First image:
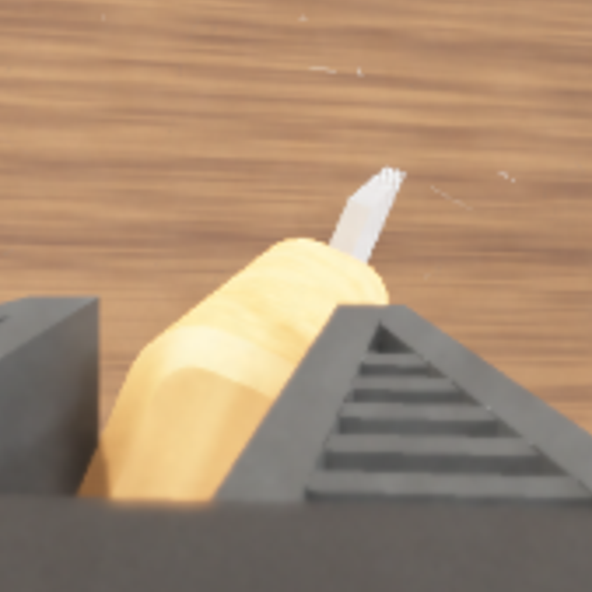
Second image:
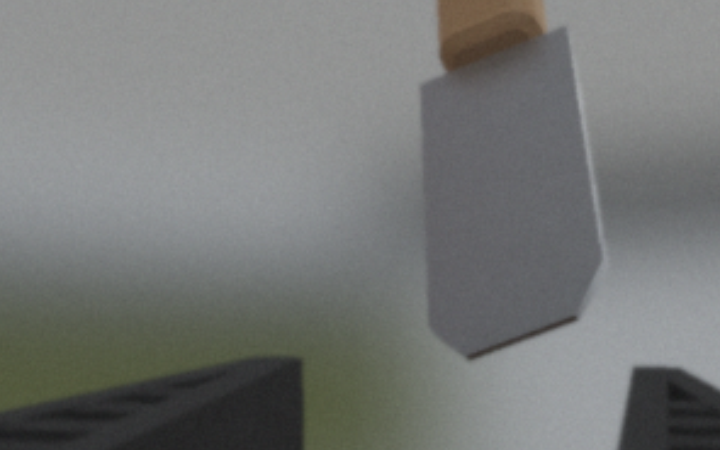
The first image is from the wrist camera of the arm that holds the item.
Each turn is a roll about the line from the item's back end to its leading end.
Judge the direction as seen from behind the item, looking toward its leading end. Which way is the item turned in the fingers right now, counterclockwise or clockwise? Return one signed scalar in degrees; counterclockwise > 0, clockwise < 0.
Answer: -22

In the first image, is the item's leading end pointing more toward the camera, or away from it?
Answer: away

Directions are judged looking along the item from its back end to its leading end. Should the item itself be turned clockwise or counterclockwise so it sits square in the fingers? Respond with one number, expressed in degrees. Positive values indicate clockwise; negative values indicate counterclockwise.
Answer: -22

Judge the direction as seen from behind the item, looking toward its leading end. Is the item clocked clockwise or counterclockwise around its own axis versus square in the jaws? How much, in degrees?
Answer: 22 degrees clockwise

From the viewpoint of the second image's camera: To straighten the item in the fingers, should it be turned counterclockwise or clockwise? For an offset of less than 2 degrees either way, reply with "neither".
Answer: clockwise
